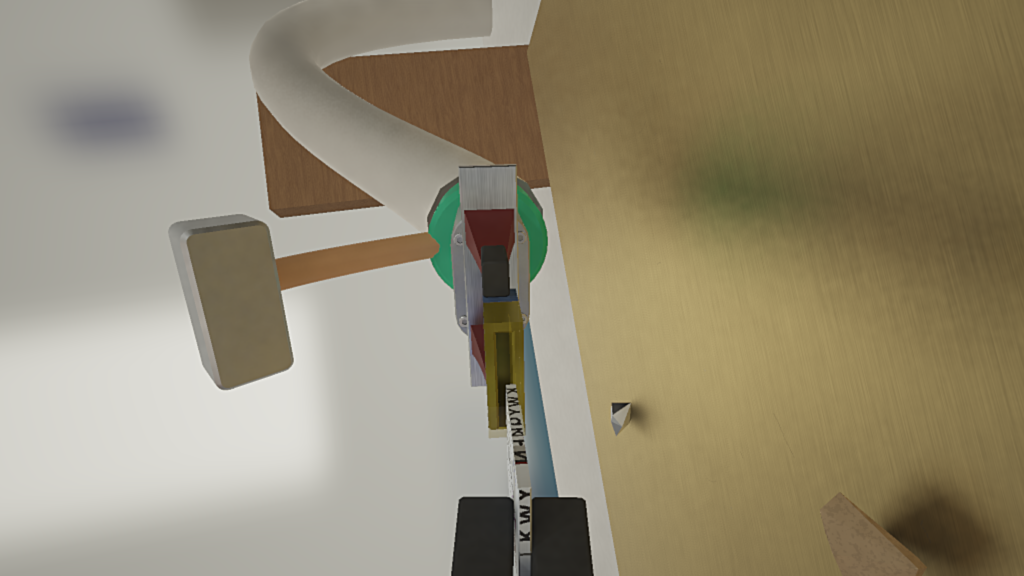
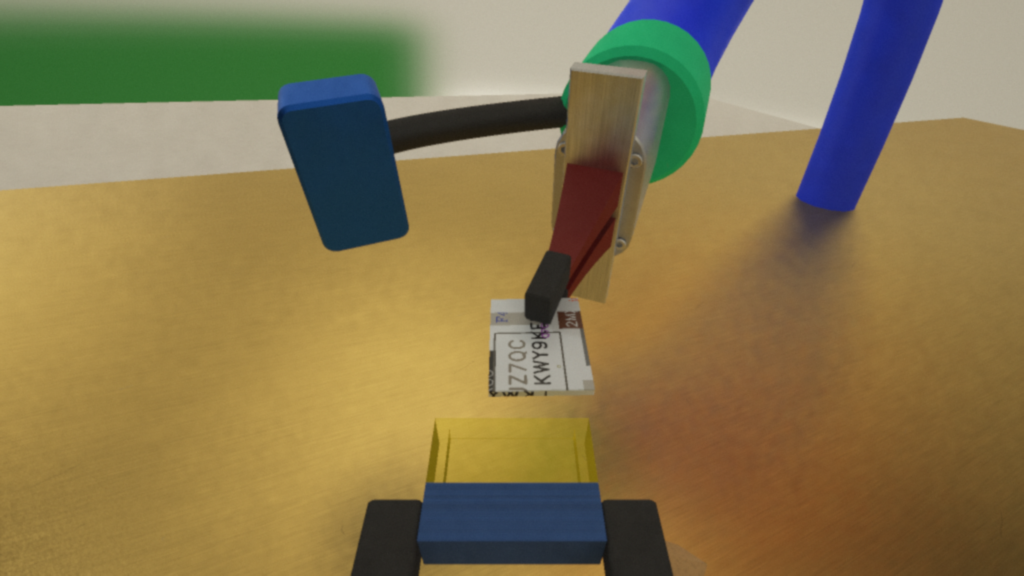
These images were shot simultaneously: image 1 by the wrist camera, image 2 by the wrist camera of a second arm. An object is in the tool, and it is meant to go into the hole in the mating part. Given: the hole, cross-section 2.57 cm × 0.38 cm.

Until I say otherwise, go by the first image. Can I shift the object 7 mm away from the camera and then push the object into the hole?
No. That move goes the wrong way. Move the object 7 mm toward the camera. Then push it straight in.
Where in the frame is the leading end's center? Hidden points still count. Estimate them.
[511, 431]
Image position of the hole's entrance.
[505, 382]
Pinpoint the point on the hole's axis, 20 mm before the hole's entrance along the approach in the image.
[511, 433]
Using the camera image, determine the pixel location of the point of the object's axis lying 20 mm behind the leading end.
[518, 495]
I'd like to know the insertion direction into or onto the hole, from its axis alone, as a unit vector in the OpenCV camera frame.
[-0.07, -0.32, 0.94]
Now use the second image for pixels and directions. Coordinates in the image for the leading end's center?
[541, 393]
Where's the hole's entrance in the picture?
[511, 431]
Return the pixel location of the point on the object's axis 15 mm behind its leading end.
[537, 345]
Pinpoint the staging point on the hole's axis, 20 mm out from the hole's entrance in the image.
[511, 359]
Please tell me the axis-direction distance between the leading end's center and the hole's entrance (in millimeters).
10 mm
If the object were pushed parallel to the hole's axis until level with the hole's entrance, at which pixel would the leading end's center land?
[543, 432]
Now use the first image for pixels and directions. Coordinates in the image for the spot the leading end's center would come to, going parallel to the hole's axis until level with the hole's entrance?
[508, 406]
